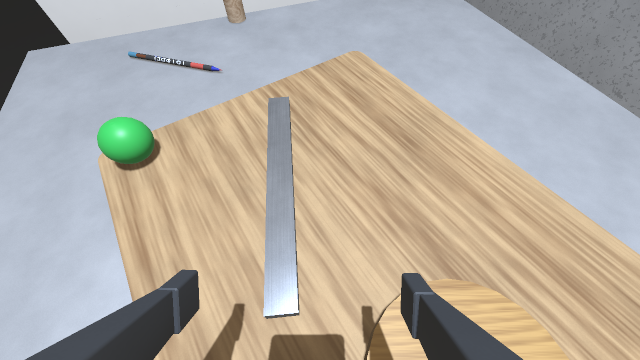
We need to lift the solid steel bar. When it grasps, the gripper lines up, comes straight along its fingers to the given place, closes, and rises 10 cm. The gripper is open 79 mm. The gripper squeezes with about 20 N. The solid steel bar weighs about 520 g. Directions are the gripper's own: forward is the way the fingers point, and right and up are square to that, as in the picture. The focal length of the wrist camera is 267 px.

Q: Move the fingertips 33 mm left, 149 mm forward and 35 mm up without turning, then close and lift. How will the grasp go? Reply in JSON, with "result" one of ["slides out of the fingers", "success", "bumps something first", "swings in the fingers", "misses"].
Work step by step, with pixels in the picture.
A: Open fingertips: [237, 172] and [322, 172]
Their height above the table: 11 mm
Way in: clear.
The fingers overlap it by 8 mm from their tips.
Width at the pads: 24 mm
Once gripped, the pads press on it about 10° from head-on.
Weight: about 520 g
Center of mass: [280, 181]
The pads can hold that.
Answer: {"result": "success"}

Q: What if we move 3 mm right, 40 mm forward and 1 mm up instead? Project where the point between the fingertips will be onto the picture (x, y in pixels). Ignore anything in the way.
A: [313, 251]

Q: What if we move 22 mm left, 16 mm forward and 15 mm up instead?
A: [254, 239]

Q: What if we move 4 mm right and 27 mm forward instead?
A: [312, 262]

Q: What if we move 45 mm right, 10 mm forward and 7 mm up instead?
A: [408, 264]
